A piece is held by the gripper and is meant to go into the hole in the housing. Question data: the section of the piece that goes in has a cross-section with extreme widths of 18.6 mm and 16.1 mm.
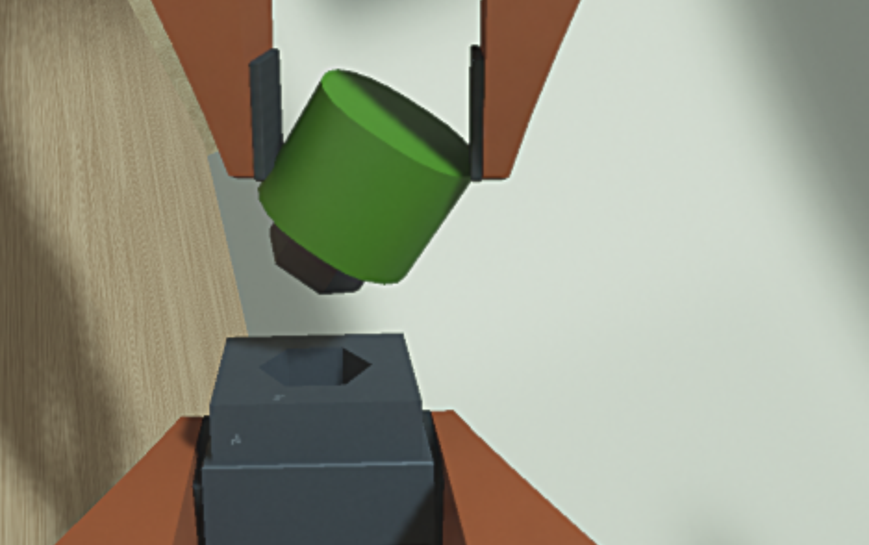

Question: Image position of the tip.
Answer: (311, 263)

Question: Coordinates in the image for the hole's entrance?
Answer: (315, 365)

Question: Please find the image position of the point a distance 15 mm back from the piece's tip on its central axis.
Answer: (355, 194)

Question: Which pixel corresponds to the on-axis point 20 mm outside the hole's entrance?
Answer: (311, 250)

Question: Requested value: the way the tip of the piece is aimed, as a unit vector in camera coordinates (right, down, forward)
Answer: [-0.47, 0.79, 0.40]

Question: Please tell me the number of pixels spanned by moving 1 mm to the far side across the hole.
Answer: 2.3

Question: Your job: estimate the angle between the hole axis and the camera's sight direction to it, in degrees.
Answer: 68.1 deg

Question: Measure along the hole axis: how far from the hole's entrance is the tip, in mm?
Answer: 16.2 mm

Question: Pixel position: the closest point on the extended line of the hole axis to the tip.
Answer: (312, 272)

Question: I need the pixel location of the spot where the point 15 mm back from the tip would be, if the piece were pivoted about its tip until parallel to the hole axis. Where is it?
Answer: (309, 177)

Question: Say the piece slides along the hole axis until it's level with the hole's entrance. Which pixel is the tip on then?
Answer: (314, 352)

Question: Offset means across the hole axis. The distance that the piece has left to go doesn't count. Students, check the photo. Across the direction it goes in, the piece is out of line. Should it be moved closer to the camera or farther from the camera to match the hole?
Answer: Closer

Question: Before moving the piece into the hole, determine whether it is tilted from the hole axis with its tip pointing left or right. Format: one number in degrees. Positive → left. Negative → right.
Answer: 29.9

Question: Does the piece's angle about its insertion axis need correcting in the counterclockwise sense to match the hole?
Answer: Yes.

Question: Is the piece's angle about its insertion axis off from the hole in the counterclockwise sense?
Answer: No.

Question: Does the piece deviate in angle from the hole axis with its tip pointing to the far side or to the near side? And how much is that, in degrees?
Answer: far side, 16.4 deg

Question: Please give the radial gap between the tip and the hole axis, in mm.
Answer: 5.9 mm
